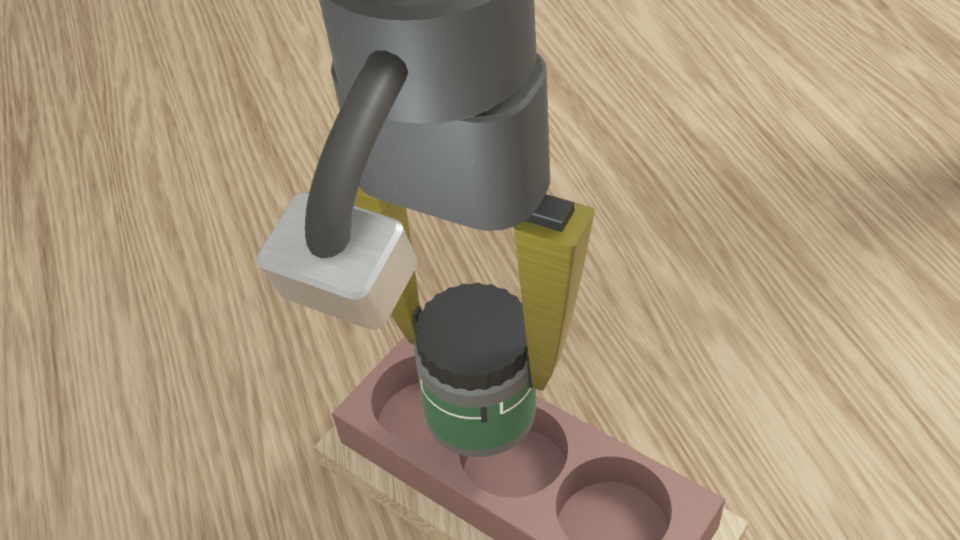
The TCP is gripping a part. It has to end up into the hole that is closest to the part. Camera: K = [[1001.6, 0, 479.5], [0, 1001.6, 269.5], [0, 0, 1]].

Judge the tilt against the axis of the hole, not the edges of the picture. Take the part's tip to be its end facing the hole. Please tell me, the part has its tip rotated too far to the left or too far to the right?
Too far to the left.
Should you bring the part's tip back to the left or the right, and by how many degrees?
The right, 2°
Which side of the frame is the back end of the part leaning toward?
Right
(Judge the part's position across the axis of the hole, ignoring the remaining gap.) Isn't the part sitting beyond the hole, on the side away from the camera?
Yes
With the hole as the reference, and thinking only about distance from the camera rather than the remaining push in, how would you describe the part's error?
Further from the camera than the target
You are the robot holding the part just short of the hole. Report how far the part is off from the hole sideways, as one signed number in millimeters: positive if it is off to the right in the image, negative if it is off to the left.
-15 mm
